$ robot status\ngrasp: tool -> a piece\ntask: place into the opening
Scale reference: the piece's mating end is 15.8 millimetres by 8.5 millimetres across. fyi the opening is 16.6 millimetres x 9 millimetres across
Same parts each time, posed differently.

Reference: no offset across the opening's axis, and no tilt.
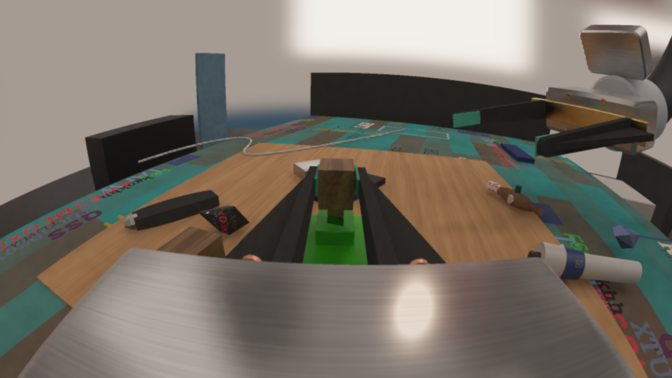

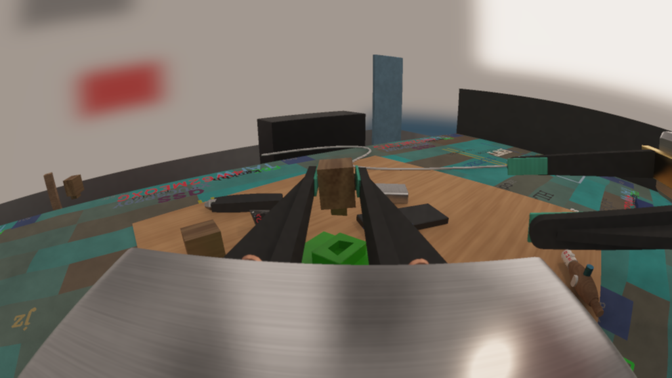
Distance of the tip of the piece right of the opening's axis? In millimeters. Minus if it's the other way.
-0.2

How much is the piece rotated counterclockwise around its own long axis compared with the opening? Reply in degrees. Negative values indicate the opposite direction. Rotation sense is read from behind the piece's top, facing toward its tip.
36

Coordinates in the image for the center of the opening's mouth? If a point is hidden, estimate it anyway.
(339,246)

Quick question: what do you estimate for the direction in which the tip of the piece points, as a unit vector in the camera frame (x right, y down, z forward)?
[0.08, 0.94, 0.32]

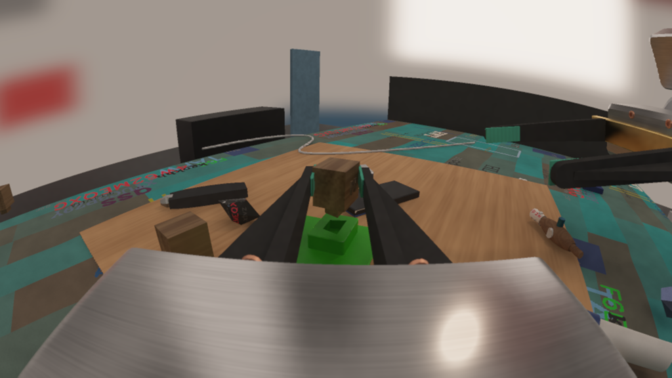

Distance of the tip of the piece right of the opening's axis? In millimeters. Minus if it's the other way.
0.8

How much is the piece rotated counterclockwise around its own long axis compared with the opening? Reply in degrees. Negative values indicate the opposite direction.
-4

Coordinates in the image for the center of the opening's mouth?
(334,225)

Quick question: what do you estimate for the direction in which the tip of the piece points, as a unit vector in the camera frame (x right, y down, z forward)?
[-0.02, 0.93, 0.37]

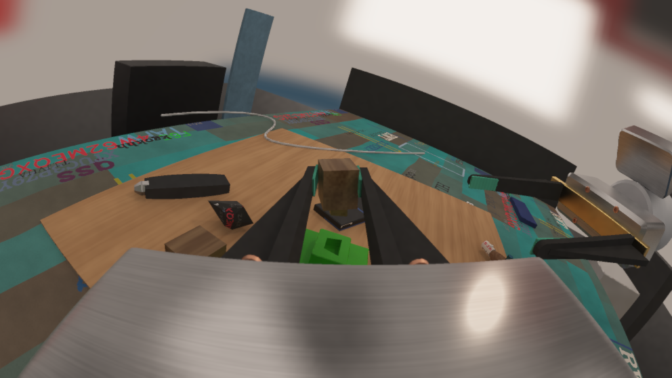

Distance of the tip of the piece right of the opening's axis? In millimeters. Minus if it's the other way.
-4.4

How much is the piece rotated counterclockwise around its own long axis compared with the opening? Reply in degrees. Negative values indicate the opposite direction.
18

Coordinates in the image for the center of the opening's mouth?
(332,245)

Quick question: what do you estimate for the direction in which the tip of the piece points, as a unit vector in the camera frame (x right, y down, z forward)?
[-0.02, 0.93, 0.37]
